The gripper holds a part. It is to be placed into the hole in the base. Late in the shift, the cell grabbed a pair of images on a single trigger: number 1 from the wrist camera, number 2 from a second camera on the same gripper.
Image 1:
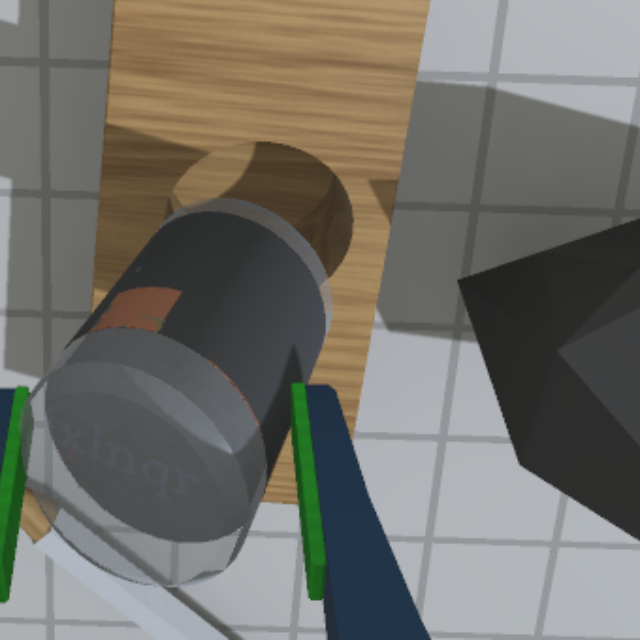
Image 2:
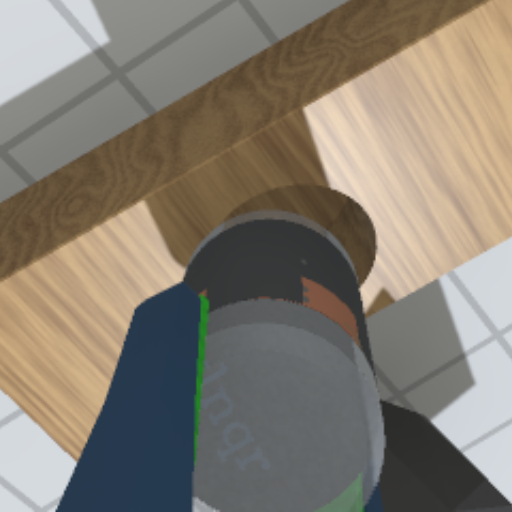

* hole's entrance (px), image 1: [258, 226]
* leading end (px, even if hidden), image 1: [242, 278]
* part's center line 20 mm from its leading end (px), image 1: [189, 370]
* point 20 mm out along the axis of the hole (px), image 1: [269, 321]
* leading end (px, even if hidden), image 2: [270, 291]
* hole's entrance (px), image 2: [292, 256]
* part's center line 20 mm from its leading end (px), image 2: [267, 360]
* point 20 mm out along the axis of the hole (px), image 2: [318, 358]
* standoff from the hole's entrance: 7 mm
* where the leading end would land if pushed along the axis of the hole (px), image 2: [263, 259]
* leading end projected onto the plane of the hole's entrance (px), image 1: [239, 248]
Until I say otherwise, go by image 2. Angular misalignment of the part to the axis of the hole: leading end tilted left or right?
right
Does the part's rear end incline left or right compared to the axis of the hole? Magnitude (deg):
6° left
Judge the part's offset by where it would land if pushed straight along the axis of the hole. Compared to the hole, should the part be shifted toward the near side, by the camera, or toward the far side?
Toward the far side, 1 mm.
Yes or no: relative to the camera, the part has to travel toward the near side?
No
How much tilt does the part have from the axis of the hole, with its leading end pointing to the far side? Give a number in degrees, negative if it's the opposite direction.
21
